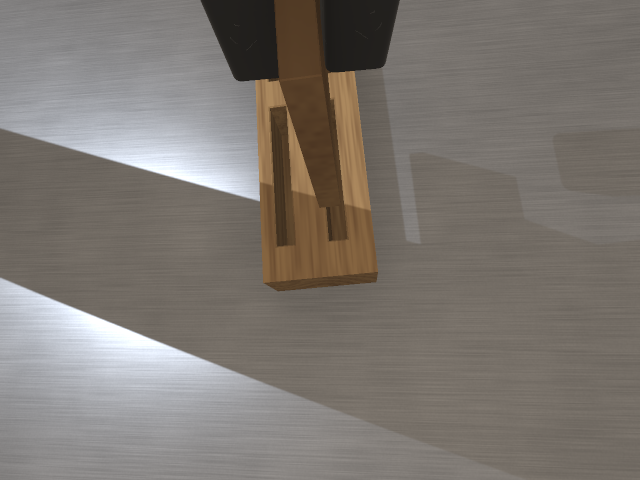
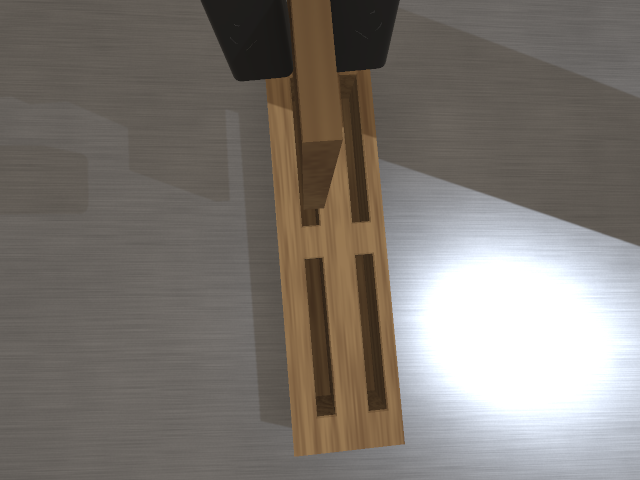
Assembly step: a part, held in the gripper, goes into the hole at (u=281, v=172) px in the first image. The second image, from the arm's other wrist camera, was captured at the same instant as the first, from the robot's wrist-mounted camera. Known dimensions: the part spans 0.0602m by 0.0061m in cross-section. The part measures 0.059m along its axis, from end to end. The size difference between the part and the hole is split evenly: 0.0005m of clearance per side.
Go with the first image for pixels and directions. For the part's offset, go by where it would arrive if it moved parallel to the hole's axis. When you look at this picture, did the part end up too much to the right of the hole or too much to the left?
right

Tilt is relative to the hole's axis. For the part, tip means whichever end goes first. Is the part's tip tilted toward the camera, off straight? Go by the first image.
No.
